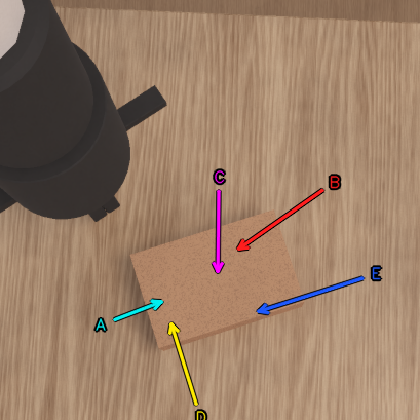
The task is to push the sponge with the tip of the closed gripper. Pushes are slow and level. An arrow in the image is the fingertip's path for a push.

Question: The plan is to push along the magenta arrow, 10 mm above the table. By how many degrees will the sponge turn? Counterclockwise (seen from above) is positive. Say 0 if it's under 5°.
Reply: 0

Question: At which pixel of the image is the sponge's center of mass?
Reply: [217, 281]

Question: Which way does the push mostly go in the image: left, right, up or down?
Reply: down

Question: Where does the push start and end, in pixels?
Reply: From [218, 191] to [217, 271]
